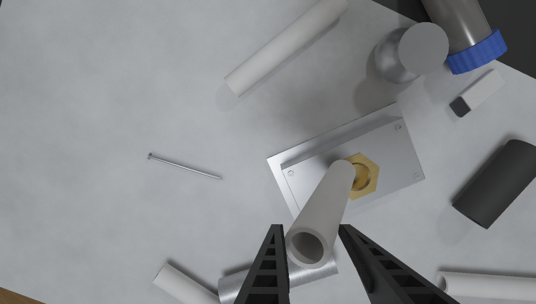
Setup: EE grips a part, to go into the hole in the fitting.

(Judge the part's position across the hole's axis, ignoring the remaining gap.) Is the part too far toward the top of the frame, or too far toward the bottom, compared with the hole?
Too far toward the top
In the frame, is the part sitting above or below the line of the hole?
Above
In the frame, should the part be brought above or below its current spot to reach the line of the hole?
Below
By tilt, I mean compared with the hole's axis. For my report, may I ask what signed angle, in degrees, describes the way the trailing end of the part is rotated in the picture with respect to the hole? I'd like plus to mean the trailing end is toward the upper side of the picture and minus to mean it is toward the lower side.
-3°
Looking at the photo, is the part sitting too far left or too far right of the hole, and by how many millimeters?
Too far left, 14 mm
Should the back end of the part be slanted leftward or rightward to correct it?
It should be slanted rightward.
